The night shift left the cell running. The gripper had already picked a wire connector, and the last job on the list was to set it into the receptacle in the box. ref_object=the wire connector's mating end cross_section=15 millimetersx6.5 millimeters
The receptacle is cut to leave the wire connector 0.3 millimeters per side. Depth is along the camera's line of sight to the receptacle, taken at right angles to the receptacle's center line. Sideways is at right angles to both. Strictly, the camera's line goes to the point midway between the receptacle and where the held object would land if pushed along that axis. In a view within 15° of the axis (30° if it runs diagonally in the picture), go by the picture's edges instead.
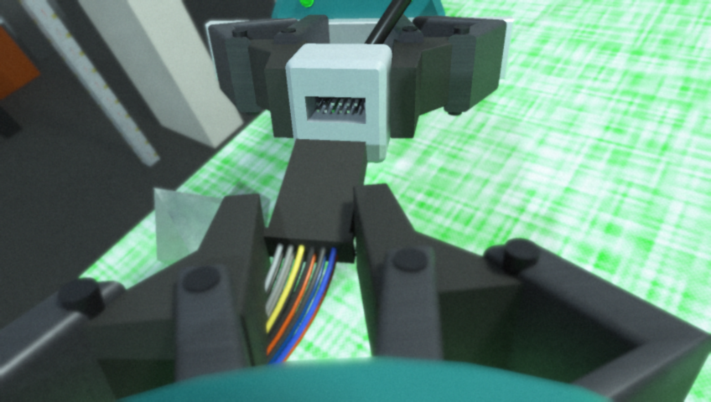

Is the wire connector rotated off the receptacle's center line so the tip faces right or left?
left
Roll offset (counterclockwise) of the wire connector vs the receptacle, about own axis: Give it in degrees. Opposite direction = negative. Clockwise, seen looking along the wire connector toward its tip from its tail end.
0.0
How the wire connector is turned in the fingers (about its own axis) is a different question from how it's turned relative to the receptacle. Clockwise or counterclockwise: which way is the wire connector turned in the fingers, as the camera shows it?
counterclockwise
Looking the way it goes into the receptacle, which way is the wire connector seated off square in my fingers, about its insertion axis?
Counterclockwise
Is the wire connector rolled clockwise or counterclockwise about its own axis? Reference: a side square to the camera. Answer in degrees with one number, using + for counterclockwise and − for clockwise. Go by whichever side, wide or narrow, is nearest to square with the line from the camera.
+16.4
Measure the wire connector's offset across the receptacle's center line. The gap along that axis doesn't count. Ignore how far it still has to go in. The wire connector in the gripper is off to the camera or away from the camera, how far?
To the camera, 2 mm.
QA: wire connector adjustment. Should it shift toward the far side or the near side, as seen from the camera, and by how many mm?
Far side, 2 mm
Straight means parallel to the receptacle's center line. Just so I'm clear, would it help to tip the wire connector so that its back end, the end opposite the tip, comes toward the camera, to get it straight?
Yes
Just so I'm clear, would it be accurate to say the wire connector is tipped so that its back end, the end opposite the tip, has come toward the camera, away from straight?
No
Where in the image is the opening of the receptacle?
(335, 110)
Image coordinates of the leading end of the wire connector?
(332, 150)
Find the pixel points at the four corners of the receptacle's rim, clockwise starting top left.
(304, 96), (365, 97), (366, 123), (307, 121)
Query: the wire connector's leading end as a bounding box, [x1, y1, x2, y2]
[296, 137, 367, 162]
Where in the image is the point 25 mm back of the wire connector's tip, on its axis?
(309, 246)
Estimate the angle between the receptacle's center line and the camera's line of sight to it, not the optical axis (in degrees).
25.1 degrees
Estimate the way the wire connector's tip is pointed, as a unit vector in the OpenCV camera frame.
[0.14, -0.77, 0.62]
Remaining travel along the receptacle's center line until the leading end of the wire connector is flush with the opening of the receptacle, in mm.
22 mm
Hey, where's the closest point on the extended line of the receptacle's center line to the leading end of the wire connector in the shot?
(315, 149)
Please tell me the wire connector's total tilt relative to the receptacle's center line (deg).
17.9 degrees
